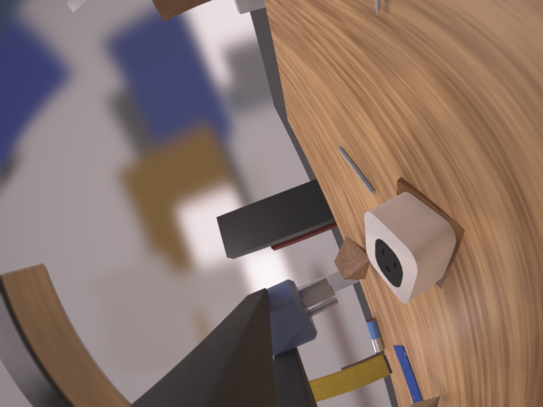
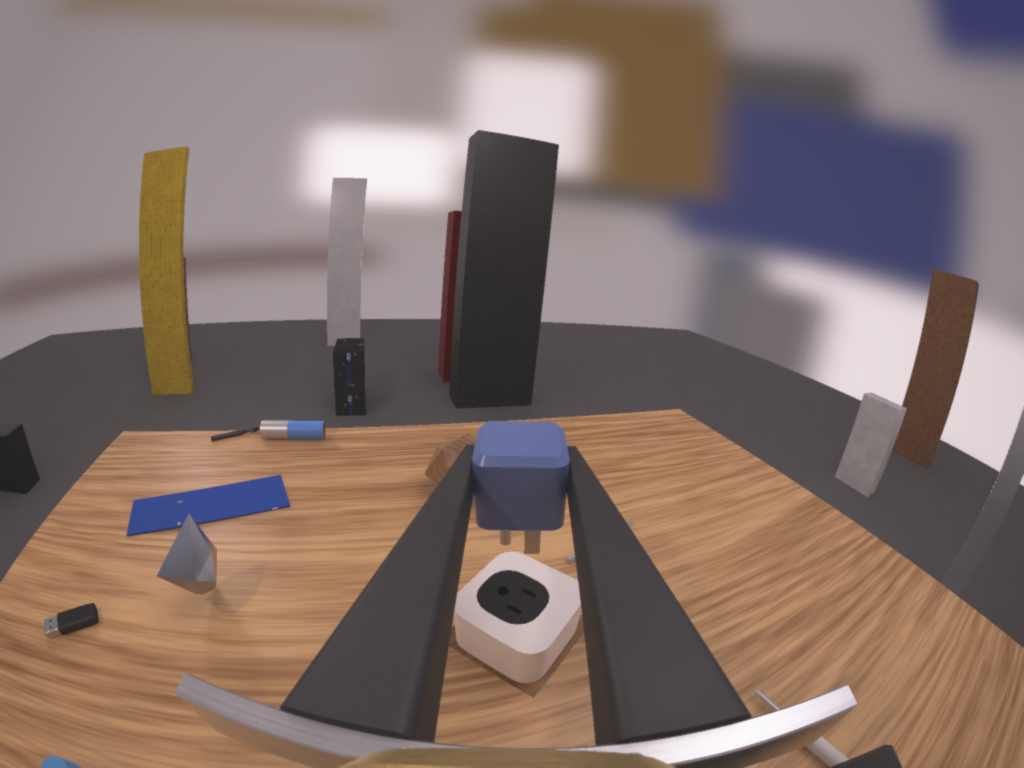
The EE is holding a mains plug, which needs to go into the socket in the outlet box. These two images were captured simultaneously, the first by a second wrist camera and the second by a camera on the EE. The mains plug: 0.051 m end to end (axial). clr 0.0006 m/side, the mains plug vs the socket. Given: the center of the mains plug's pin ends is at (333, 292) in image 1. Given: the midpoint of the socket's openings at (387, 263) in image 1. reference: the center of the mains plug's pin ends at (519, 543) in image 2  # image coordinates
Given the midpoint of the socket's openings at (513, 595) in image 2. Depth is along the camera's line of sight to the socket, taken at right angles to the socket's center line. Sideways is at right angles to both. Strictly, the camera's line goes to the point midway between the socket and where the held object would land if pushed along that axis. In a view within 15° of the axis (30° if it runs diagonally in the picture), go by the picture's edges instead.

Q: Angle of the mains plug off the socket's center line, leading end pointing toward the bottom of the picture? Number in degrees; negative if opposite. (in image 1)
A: -1

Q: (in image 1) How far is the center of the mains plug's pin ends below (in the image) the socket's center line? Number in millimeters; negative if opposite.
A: -0.4

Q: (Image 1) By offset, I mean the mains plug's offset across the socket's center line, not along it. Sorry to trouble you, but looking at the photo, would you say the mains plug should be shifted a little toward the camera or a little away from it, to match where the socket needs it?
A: away

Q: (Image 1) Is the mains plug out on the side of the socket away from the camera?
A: No

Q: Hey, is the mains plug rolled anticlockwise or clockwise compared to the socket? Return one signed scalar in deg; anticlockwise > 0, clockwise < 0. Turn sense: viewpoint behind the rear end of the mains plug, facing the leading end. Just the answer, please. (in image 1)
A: 33

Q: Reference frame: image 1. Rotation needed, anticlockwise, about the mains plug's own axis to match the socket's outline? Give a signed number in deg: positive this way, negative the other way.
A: -33
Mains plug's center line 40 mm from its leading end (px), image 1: (271, 320)
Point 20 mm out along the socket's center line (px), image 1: (361, 279)
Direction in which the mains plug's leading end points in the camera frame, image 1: [0.90, -0.44, 0.00]
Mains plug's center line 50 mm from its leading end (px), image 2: (521, 440)
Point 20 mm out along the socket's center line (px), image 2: (515, 569)
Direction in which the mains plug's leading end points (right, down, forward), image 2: [0.00, 0.93, 0.37]
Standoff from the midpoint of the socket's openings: 38.8 mm
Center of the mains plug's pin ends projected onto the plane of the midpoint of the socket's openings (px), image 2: (515, 597)
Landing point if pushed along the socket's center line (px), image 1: (388, 262)

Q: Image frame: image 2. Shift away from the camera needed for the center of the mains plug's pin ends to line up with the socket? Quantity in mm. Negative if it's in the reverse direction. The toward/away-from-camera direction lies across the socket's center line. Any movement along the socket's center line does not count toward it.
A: 1.0

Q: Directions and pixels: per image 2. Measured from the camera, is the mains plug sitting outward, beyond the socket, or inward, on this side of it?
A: Inward

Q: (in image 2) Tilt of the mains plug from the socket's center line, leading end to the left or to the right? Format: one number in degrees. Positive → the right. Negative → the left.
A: 2

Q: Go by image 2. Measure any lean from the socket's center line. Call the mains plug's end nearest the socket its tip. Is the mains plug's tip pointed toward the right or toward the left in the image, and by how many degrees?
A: Toward the right, 2°
